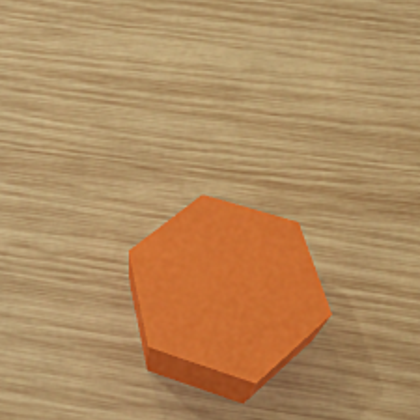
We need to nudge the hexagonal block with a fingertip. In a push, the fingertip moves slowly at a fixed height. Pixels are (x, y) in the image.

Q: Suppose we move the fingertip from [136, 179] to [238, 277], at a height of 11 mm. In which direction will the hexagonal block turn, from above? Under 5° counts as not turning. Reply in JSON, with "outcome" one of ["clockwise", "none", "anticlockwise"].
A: {"outcome": "clockwise"}
